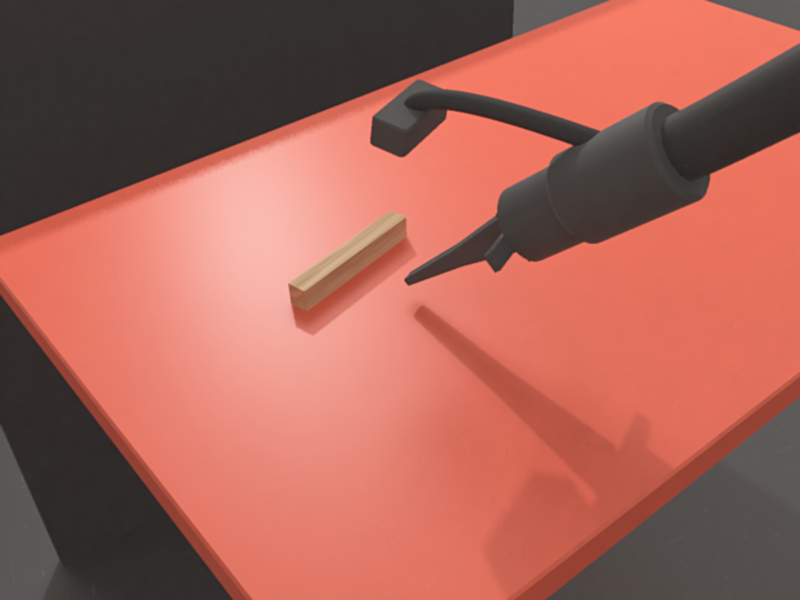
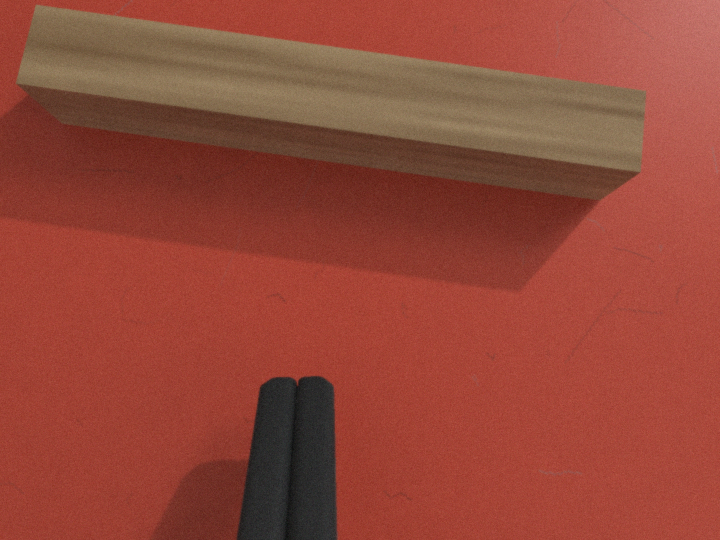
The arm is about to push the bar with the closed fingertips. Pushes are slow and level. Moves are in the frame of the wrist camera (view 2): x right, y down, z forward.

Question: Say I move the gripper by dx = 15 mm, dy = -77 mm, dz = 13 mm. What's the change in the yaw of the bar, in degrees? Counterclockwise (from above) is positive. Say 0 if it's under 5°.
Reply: 24
